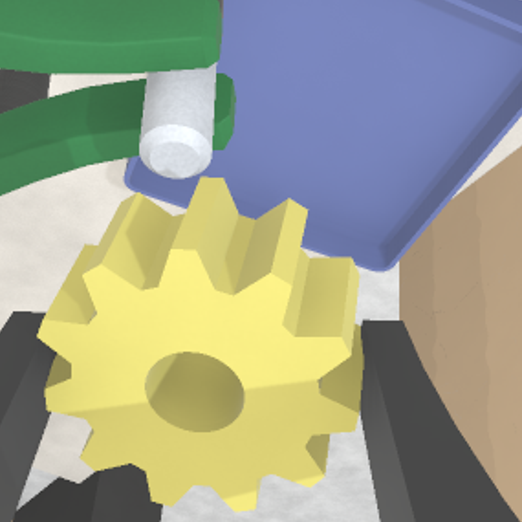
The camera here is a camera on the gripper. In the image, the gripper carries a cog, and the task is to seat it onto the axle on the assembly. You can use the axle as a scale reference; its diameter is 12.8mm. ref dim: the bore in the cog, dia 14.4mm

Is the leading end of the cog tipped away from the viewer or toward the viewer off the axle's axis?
away

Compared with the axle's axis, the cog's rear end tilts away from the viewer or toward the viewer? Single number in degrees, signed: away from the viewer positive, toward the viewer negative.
-18

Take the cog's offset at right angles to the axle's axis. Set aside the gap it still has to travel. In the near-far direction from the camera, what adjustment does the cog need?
Move it nearer the camera.

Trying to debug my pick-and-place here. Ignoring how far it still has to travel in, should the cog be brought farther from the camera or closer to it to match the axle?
Closer
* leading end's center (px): (219,312)
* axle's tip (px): (174,160)
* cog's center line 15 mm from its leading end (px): (202,368)
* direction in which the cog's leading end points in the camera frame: [0.13, -0.58, 0.80]
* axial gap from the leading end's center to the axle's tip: 0.0320 m
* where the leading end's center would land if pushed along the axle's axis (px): (225,168)
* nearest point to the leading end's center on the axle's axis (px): (163,304)
